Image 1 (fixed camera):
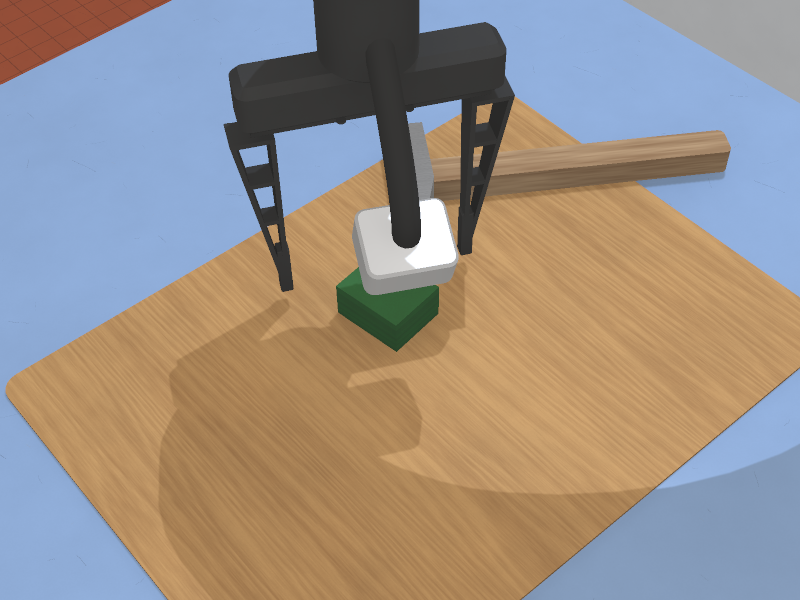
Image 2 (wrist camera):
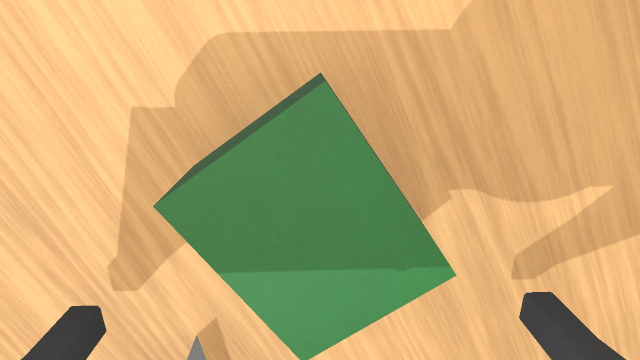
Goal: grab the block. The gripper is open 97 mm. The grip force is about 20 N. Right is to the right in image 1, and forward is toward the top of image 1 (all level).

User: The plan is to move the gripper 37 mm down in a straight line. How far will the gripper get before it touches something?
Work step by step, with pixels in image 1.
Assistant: Path of the gripper's tip: (376, 267) to (378, 309)
Height above the table: 11 mm to -25 mm
After 12 mm, a finger hits the table at (291, 294).
Answer: About 12 mm
